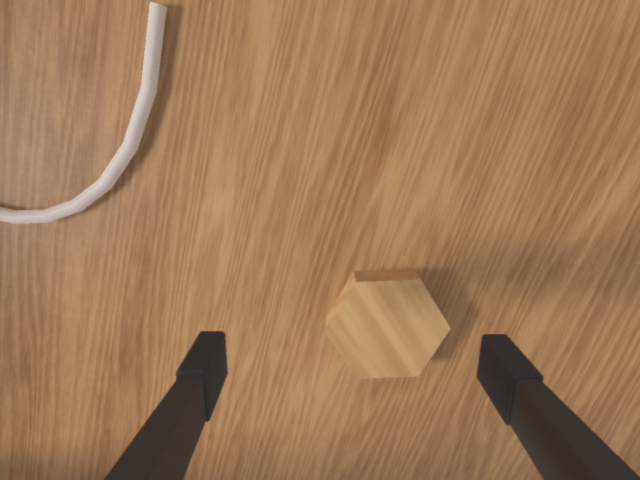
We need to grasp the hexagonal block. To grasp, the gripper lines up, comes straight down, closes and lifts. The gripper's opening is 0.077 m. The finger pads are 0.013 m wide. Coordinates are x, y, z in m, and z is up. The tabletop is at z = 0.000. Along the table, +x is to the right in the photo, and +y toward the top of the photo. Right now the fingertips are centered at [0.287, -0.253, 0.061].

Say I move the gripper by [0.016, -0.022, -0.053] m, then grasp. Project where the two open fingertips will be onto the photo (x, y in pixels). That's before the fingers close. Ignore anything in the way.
[293, 329] and [463, 331]

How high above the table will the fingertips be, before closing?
0.007 m

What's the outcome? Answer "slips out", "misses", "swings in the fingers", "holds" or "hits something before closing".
holds

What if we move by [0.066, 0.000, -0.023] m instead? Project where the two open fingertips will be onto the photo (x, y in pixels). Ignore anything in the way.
[424, 318] and [637, 321]

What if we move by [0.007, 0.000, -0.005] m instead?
[251, 344] and [492, 346]

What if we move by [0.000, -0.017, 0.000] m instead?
[230, 399] and [472, 402]

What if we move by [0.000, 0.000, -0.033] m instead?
[246, 305] and [445, 308]

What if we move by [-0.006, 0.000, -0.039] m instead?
[235, 299] and [427, 301]

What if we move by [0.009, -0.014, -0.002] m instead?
[258, 387] and [498, 390]
